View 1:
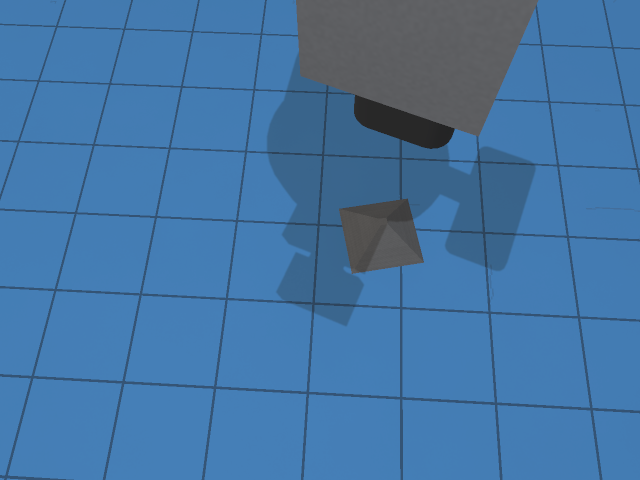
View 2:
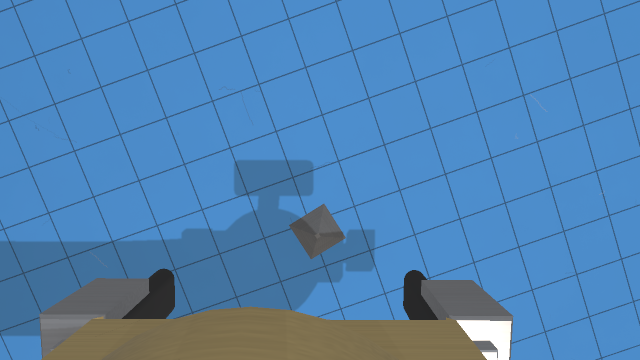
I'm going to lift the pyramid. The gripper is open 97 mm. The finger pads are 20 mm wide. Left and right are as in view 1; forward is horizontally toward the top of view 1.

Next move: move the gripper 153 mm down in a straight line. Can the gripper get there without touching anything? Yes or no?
No
